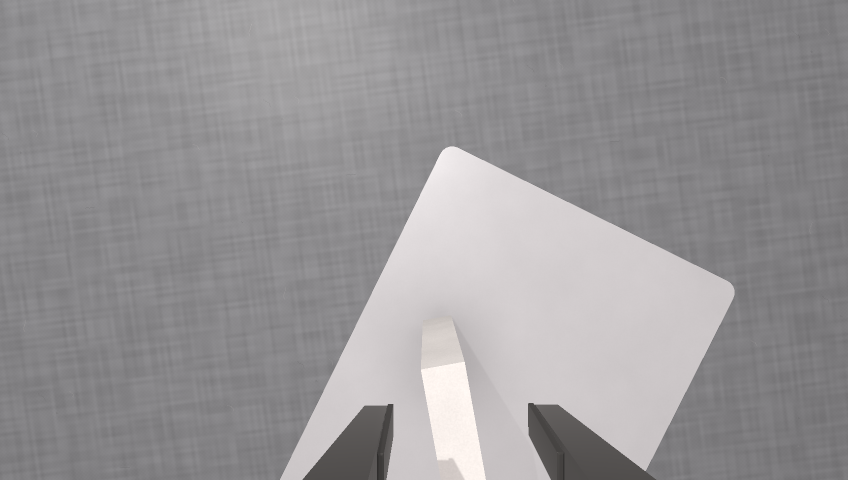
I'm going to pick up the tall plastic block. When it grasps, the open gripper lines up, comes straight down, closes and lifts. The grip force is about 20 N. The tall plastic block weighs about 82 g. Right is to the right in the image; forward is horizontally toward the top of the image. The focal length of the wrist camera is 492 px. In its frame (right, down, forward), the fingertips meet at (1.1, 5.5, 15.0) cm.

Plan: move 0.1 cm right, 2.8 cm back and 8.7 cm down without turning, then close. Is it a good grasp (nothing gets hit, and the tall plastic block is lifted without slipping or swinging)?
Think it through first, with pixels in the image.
Open fingertips: (407, 408) and (492, 408)
Their height above the table: 6.5 cm
Way in: clear.
The fingers overlap it by 4.3 cm from their tips.
Width at the pads: 1.8 cm
Once gripped, the pads press on it head-on.
Weight: about 82 g
Center of mass: (447, 383), 0.9 cm horizontally from the middle of where it's gripped
The pads can hold that.
Answer: Yes.
